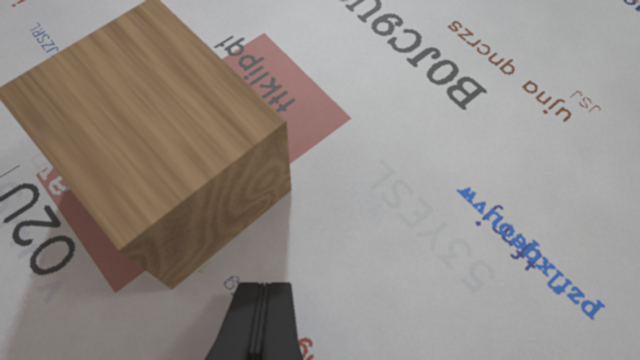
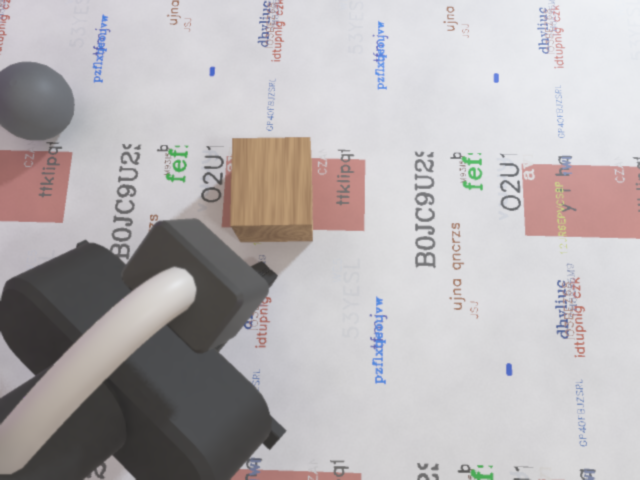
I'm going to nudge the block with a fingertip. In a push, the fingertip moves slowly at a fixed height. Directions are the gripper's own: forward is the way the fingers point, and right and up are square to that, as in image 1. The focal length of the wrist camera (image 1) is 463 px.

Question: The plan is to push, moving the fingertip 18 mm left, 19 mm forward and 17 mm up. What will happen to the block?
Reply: It slides along with almost no turn.

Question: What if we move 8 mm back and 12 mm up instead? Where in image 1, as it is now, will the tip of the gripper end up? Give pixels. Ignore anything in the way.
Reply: (260, 276)

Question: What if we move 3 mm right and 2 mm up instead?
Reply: (279, 292)
